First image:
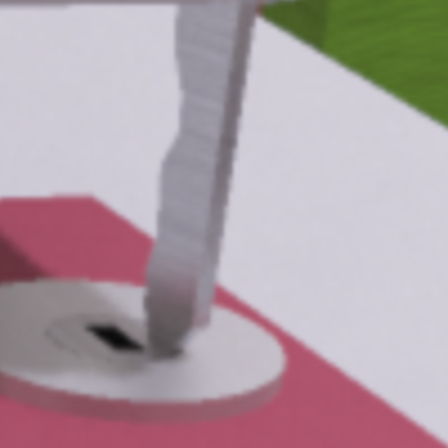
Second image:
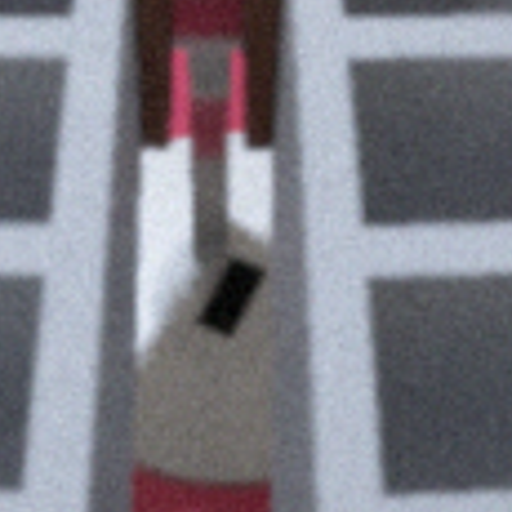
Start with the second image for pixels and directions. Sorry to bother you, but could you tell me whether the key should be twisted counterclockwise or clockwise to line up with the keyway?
Clockwise
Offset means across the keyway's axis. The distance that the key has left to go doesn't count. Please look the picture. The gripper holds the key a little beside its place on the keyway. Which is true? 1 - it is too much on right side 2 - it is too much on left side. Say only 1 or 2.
2
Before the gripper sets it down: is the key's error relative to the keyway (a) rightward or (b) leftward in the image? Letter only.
b
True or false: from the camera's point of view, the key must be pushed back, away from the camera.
False
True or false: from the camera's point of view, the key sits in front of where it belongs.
False
